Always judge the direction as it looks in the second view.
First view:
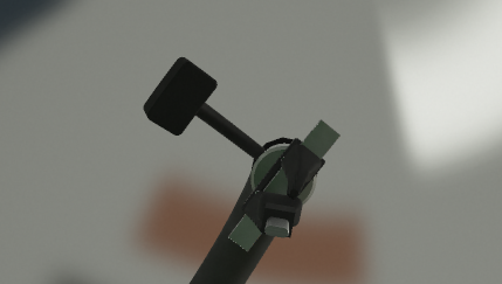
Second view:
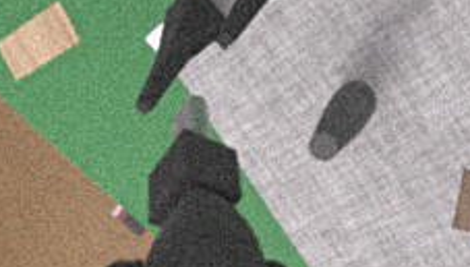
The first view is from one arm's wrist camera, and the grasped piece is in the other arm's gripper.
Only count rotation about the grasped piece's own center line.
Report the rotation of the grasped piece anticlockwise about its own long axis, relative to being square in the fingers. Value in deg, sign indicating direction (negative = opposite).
-28
